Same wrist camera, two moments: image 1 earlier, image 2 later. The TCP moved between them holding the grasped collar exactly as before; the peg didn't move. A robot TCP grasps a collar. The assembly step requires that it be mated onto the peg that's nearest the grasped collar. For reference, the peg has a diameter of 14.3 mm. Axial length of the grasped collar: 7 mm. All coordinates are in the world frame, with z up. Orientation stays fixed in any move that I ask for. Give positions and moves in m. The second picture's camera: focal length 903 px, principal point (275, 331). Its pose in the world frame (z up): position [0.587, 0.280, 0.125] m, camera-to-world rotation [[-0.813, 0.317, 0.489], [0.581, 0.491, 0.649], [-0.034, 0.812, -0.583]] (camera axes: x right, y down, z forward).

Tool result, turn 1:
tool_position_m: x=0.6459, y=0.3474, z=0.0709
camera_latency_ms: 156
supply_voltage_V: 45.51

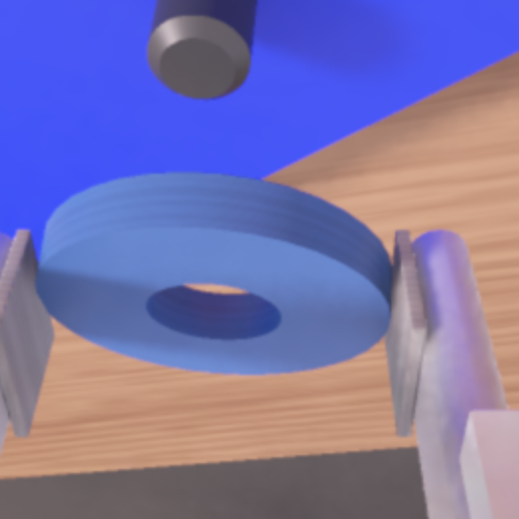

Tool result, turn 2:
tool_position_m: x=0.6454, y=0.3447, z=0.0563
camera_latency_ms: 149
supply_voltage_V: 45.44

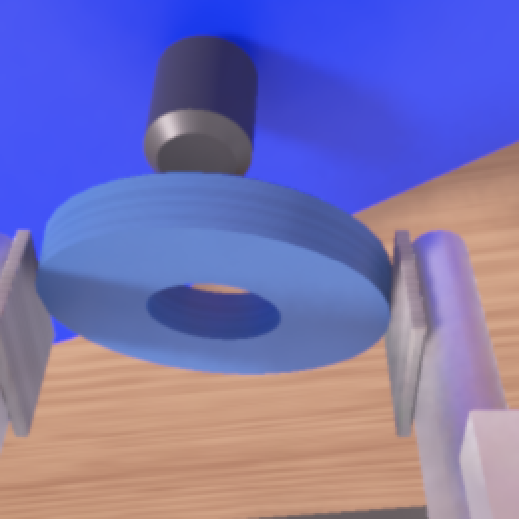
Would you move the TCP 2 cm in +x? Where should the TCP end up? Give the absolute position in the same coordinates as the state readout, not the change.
x=0.6654, y=0.3447, z=0.0563
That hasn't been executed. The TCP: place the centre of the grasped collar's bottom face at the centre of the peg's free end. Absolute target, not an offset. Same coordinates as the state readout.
x=0.6461, y=0.3394, z=0.0427
